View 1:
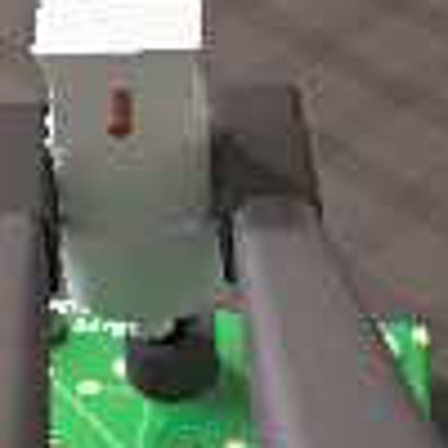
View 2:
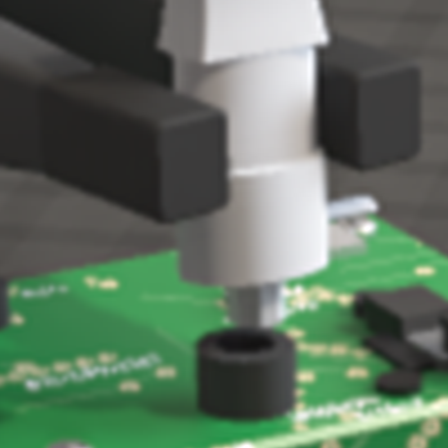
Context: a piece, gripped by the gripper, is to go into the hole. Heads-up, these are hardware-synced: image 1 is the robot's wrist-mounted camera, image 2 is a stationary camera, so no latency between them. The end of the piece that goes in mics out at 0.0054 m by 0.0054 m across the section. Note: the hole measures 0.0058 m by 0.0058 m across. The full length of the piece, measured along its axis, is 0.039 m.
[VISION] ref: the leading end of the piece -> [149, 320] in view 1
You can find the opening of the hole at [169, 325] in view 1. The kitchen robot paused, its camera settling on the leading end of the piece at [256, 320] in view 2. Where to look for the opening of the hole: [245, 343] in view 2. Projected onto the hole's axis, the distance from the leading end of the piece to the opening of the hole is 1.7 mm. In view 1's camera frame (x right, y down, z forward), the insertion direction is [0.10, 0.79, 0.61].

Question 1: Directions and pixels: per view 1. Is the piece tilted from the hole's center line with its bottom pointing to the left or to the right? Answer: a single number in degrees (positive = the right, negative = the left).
1

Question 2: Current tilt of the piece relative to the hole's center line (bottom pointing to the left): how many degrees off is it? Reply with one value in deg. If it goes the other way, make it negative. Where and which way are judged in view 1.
-1

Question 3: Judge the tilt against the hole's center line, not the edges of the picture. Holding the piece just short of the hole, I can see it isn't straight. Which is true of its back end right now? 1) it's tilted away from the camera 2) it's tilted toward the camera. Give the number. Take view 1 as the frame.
2

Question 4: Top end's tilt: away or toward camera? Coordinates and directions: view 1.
toward
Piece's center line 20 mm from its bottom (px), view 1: [134, 178]
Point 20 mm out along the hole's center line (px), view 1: [160, 178]
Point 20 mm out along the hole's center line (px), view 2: [238, 150]
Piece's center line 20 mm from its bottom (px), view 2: [247, 123]
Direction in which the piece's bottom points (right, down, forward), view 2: [-0.04, 0.92, 0.38]
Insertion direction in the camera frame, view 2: [-0.06, 0.90, 0.42]
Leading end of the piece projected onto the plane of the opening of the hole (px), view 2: [256, 336]
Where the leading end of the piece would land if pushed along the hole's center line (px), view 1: [150, 332]

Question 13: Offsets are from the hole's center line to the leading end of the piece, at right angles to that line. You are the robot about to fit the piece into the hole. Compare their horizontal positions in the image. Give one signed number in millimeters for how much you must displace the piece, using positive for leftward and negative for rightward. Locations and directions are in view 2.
+1 mm

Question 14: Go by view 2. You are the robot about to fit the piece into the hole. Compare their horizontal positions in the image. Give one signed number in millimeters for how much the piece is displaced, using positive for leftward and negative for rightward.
-1 mm
